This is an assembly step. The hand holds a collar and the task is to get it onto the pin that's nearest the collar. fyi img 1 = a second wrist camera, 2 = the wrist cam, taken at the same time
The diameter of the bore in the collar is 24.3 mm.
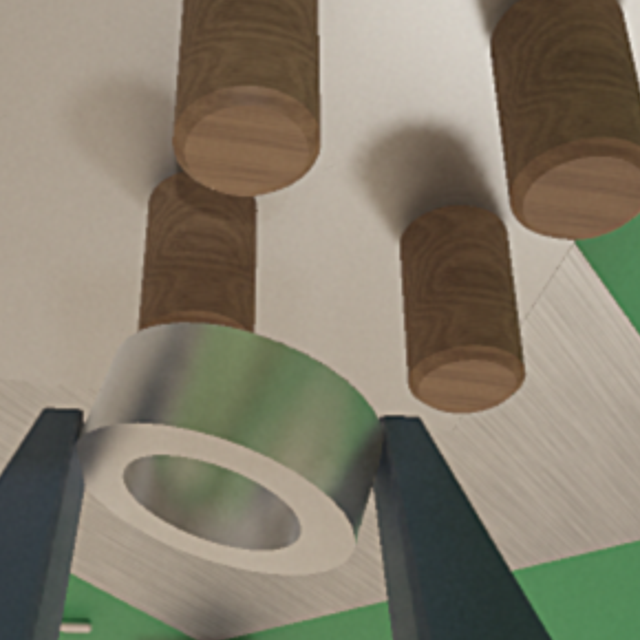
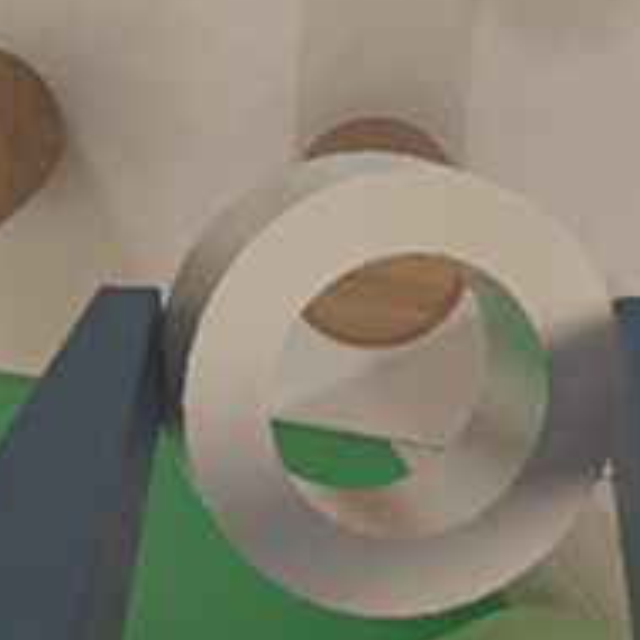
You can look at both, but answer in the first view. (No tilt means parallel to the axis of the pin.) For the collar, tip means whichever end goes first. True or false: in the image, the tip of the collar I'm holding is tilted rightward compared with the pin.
True
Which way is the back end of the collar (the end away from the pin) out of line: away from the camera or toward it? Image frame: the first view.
Away from the camera
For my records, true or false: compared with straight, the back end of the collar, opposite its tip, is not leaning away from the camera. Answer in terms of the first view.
False
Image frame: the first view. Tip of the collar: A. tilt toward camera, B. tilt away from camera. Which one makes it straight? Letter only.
B
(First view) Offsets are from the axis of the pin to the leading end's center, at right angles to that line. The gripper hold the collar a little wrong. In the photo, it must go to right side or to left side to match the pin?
Left side
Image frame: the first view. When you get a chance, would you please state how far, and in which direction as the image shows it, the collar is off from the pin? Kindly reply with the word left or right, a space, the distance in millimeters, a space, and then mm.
right 0.9 mm
